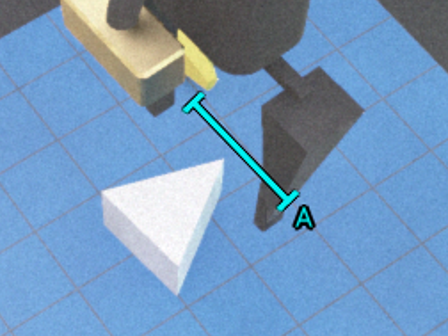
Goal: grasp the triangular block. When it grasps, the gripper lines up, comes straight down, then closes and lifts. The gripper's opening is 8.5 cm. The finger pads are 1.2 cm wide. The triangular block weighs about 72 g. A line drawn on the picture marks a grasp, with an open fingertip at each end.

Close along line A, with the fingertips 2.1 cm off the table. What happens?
The fingers miss it, and close on air.
